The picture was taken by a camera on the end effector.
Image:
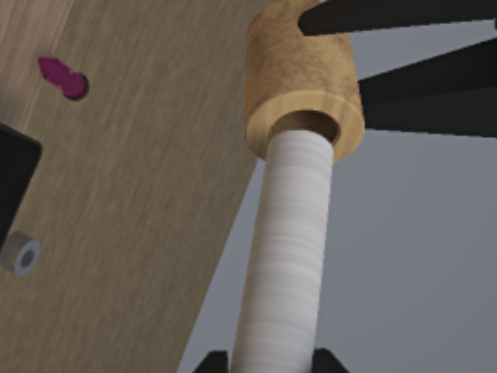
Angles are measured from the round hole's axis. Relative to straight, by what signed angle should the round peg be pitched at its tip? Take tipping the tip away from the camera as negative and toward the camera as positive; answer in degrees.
-3°
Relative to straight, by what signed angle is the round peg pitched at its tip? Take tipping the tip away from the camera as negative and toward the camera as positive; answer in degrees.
+3°
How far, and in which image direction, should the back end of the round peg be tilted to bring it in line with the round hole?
9° to the right
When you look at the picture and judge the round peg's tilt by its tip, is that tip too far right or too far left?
The tip is too far right.
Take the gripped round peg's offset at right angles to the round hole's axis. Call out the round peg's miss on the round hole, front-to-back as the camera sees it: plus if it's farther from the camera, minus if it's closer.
+1.3 mm
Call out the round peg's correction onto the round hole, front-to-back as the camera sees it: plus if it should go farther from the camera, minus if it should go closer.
-1.3 mm
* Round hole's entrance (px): (304, 134)
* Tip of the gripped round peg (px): (301, 147)
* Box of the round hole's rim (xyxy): [271, 111, 338, 155]
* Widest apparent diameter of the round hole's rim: 66 px
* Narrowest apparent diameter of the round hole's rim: 43 px
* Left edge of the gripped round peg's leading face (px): (272, 146)
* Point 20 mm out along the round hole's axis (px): (310, 209)
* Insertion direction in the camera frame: [-0.02, -0.73, 0.68]
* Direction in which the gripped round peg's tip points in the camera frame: [0.13, -0.77, 0.63]
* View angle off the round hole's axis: 49°
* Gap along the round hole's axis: 2.7 mm
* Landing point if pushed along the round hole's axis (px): (300, 138)
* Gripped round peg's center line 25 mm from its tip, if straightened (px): (307, 245)
